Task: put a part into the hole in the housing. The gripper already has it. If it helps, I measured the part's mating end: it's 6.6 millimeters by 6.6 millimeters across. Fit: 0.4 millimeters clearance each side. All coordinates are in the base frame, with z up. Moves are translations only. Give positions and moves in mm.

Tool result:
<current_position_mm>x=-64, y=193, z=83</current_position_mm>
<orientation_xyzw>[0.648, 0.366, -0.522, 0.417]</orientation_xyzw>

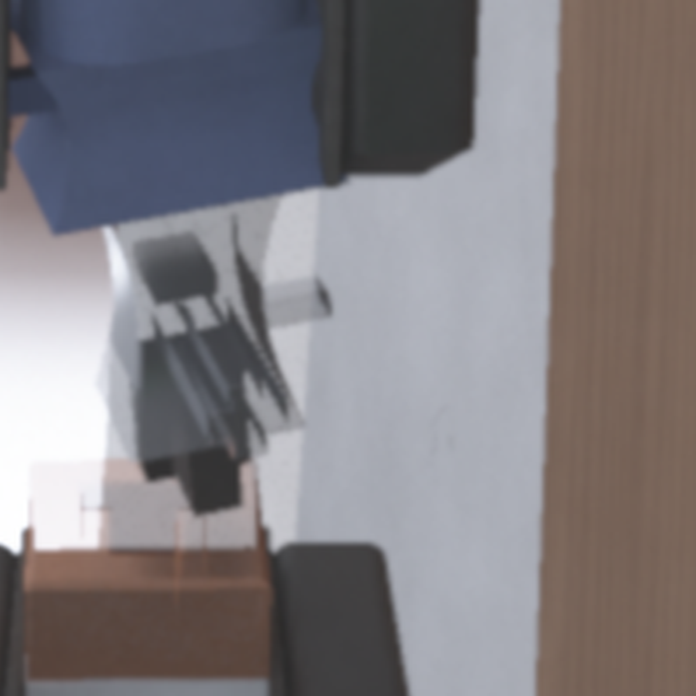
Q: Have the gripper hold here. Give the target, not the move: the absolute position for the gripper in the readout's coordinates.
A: x=-64, y=193, z=83

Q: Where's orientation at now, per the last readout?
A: [0.648, 0.366, -0.522, 0.417]
